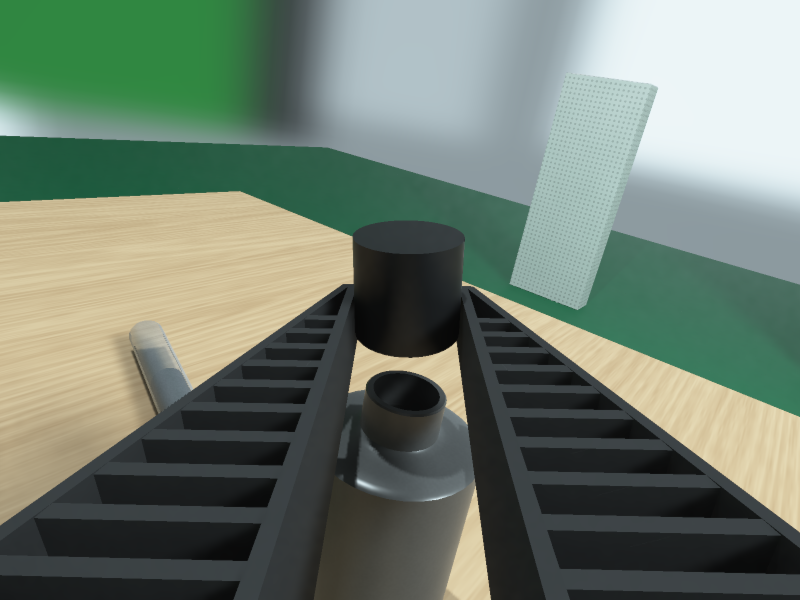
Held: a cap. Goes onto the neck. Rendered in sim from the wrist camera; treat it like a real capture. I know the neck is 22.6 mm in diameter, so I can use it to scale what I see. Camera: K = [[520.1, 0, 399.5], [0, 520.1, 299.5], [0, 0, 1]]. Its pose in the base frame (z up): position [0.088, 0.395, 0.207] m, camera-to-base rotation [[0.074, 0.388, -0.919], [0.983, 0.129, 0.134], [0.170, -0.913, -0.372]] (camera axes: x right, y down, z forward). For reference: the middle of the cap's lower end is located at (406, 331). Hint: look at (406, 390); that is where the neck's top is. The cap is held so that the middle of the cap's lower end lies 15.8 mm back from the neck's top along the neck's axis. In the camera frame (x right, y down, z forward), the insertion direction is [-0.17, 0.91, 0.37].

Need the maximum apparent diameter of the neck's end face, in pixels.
79 px

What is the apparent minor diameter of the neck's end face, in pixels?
42 px

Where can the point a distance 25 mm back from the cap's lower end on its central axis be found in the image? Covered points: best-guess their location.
(408, 243)

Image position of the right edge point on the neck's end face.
(445, 399)

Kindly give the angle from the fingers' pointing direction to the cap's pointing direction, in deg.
90 deg

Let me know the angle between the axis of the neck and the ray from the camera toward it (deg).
59 deg

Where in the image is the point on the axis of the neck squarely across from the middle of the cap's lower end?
(417, 340)

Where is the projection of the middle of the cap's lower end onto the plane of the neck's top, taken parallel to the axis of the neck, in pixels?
(397, 381)

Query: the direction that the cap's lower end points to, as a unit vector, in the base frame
[-0.03, 0.16, -0.99]

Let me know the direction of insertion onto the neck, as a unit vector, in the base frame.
[0.00, 0.00, -1.00]

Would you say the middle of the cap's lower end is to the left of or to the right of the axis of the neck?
Left

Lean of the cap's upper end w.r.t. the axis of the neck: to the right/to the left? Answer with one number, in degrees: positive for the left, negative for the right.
9

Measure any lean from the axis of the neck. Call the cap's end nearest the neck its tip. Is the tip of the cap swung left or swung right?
It's swung right.

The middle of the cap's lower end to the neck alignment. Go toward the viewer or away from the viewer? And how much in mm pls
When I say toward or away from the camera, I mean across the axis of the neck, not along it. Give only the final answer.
Toward, 4 mm

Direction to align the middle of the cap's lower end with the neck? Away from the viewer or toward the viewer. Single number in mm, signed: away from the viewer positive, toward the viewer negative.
-4

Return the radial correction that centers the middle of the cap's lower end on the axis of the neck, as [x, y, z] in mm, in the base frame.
[4.2, 2.4, 0.0]

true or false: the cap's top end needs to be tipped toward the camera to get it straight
false

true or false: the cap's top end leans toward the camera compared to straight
true

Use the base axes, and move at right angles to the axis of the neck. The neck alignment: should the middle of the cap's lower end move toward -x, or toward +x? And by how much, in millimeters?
+x, 4 mm
